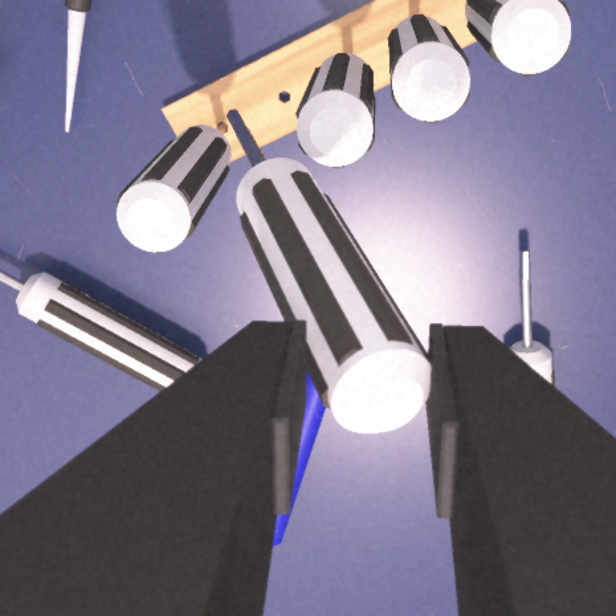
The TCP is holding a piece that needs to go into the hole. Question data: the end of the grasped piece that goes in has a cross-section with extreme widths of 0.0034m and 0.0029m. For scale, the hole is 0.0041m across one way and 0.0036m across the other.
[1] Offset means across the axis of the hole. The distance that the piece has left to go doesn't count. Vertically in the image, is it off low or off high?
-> High

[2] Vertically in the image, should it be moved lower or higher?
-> Lower

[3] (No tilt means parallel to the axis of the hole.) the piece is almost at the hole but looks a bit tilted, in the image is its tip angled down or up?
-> its tip is angled up.

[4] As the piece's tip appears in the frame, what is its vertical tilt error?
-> Tip tilted up

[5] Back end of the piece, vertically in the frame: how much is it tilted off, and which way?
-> 13.9°, down

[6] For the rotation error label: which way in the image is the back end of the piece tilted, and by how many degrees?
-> Right, 20.3°

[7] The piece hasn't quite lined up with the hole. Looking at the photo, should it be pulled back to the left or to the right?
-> It should be pulled back to the right.
